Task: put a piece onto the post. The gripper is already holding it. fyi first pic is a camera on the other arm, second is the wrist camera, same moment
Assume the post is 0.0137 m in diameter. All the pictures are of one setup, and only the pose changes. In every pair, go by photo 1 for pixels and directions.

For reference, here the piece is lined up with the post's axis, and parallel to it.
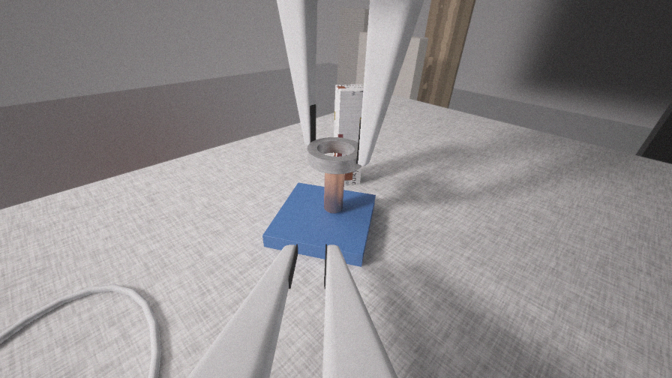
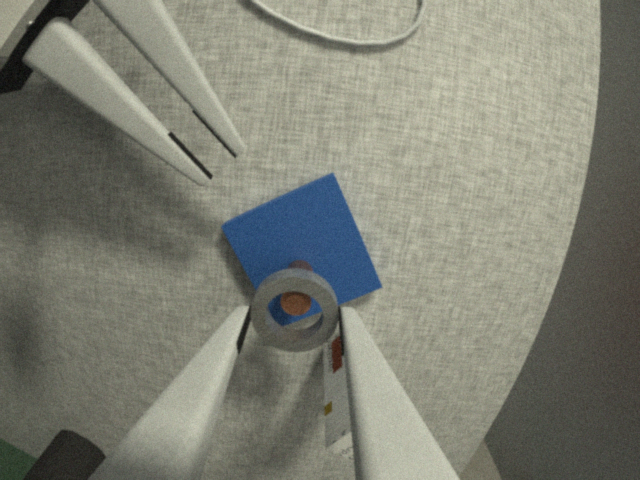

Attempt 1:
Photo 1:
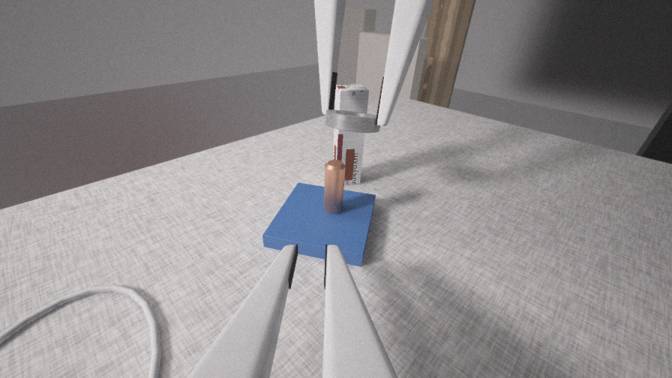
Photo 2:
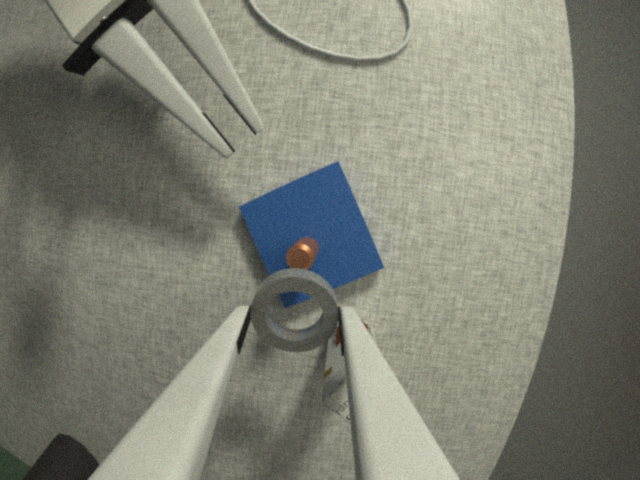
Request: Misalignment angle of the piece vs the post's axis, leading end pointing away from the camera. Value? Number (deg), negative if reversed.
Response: -12

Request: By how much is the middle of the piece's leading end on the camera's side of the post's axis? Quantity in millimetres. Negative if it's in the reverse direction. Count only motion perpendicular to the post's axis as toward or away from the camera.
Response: -15
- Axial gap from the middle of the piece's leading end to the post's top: 19 mm

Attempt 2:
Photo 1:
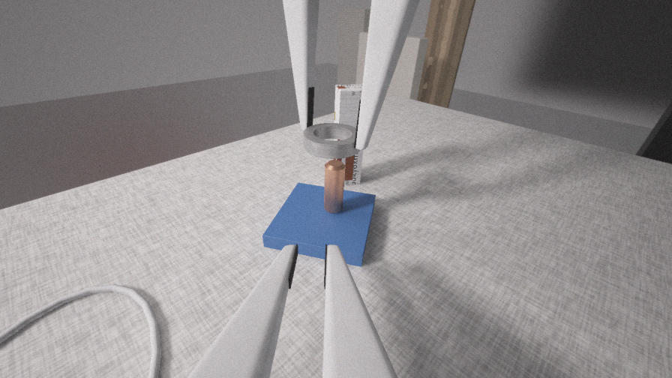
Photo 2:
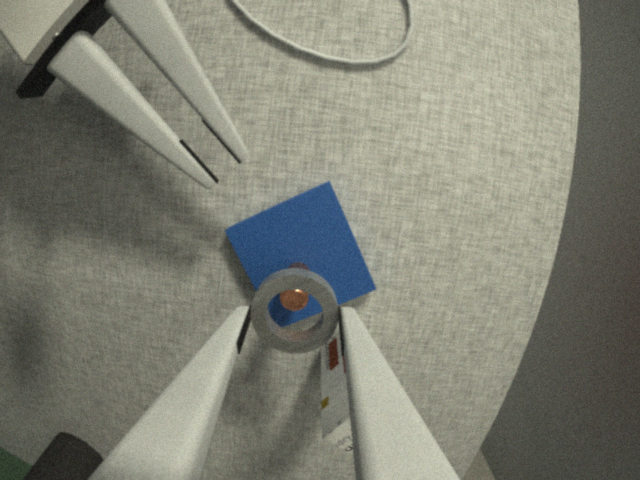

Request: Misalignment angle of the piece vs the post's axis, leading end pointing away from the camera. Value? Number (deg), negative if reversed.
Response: 0

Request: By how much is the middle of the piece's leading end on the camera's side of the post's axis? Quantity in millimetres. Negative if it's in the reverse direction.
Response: 0
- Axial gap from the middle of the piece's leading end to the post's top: 12 mm

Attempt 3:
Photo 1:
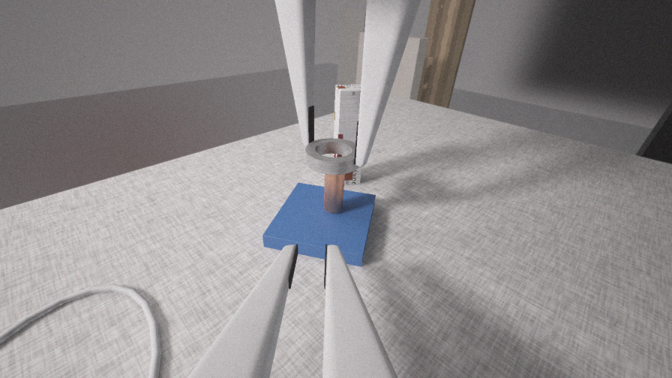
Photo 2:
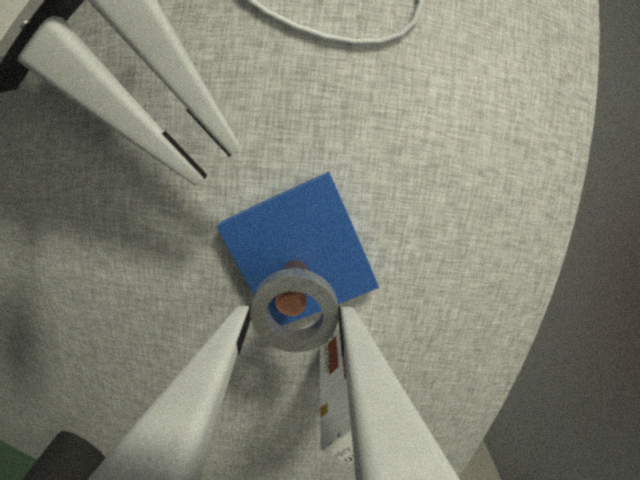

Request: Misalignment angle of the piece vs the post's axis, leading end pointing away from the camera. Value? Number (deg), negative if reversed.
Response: 0

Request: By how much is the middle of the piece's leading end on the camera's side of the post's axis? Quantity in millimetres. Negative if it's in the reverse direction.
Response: -2
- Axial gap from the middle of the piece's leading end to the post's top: 0 mm

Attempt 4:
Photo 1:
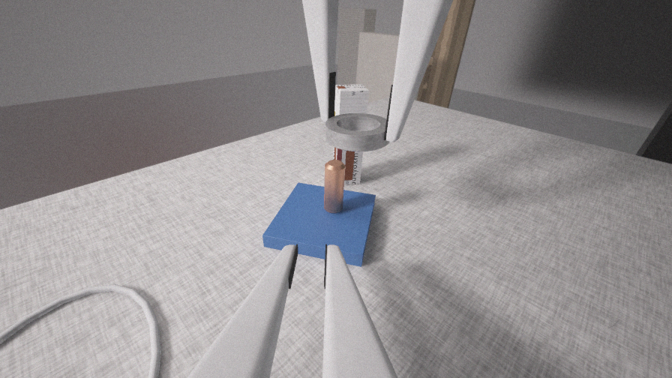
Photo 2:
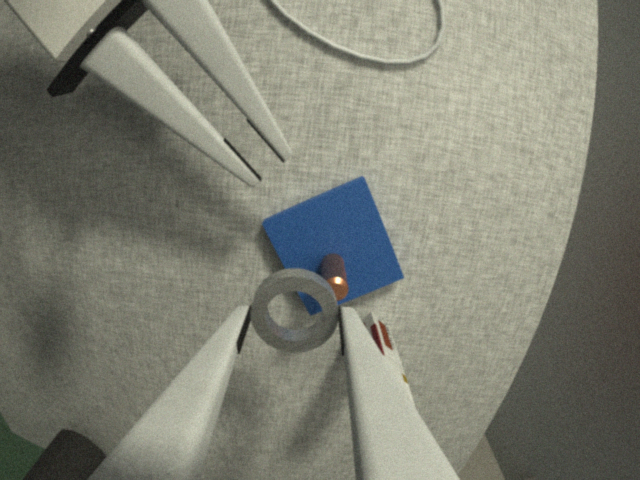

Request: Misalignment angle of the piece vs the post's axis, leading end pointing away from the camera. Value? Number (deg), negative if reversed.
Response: 0

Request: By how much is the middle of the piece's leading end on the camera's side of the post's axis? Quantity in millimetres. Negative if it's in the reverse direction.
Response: 14
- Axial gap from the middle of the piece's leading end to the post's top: 24 mm
